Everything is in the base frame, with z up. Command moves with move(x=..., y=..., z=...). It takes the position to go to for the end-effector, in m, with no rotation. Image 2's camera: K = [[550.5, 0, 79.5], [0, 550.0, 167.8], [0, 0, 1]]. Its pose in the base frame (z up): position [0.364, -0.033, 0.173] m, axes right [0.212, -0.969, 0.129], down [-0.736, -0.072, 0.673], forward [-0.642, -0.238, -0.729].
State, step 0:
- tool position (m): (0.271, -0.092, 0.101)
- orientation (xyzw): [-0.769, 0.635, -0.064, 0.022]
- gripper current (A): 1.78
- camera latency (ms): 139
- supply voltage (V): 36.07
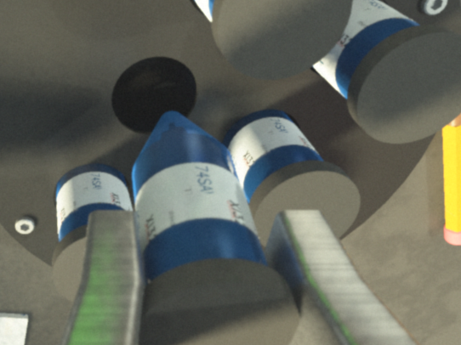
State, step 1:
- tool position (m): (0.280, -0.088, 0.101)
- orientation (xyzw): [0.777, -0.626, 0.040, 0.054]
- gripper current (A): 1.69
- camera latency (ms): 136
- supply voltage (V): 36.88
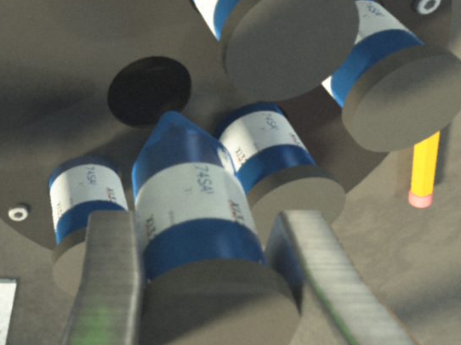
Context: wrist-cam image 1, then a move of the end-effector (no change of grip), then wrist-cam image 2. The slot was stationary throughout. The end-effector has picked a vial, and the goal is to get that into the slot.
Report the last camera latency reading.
136 ms
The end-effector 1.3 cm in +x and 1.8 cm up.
move(x=0.293, y=-0.088, z=0.119)
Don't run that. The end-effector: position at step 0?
(0.271, -0.092, 0.101)
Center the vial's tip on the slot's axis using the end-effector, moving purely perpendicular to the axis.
move(x=0.274, y=-0.089, z=0.101)
